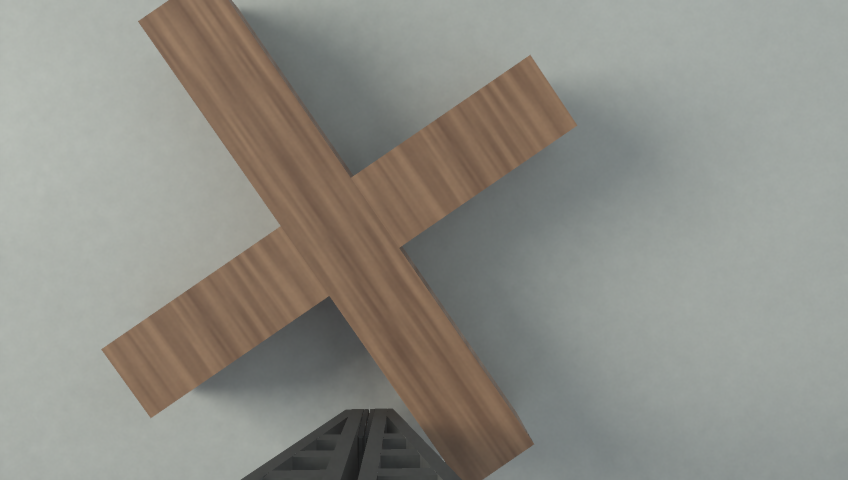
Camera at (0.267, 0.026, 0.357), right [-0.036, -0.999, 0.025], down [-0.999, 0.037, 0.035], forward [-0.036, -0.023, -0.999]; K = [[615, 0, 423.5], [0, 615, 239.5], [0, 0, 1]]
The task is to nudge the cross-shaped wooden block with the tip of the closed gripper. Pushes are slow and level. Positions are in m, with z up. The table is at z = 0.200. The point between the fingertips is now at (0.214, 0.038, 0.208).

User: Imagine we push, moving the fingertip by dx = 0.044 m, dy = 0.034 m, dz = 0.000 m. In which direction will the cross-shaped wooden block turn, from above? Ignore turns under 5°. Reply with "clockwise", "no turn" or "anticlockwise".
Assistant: clockwise
